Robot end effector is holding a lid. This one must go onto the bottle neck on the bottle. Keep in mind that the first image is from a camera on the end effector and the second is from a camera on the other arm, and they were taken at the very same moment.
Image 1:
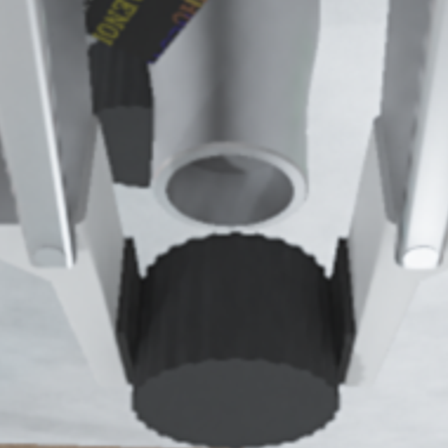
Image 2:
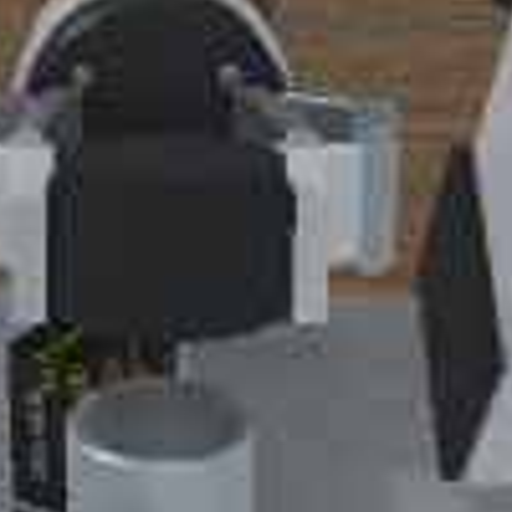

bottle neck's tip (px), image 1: (230, 193)
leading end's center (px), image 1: (235, 291)
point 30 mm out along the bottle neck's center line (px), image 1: (228, 320)
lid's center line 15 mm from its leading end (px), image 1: (235, 354)
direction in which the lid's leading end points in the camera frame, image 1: [0.00, -0.85, 0.52]
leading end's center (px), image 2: (169, 309)
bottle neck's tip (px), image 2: (160, 418)
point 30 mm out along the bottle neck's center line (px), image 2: (160, 264)
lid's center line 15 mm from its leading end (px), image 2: (170, 225)
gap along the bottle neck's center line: 22.5 mm
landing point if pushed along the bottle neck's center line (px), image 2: (168, 423)
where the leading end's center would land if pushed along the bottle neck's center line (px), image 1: (236, 199)

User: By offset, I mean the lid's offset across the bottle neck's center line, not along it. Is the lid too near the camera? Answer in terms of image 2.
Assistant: Yes

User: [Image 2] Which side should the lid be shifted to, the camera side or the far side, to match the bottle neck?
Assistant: The far side, 2.1 mm.

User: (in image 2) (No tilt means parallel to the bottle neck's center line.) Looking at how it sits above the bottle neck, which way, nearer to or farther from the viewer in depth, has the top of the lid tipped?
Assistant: Away from the viewer

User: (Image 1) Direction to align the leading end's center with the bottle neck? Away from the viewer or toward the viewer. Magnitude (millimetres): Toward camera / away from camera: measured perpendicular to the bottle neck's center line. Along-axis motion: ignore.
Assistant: toward, 2.2 mm

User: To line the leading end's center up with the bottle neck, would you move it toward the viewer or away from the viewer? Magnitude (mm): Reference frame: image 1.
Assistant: toward, 2.2 mm
